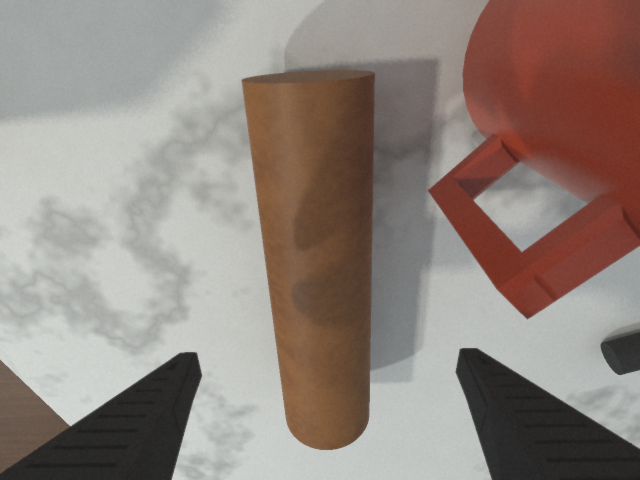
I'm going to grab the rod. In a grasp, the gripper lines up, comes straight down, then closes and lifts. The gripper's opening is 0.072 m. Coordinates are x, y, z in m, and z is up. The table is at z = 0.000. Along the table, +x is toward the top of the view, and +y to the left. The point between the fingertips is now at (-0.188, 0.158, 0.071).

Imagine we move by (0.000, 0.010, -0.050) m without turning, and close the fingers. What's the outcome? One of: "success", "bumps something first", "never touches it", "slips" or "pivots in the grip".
success

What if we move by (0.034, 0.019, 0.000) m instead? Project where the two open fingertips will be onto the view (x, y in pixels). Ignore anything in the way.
(99, 260) and (398, 254)

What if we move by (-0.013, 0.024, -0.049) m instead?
(179, 297) and (355, 294)

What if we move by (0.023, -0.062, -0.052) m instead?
(397, 215) and (592, 211)

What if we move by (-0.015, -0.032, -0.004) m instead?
(313, 390) and (549, 387)

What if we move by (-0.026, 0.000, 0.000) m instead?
(211, 425) and (443, 422)

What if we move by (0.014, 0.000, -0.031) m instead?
(220, 264) and (436, 260)

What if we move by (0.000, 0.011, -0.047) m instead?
(204, 274) and (390, 271)

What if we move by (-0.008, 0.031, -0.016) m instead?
(121, 346) and (341, 343)
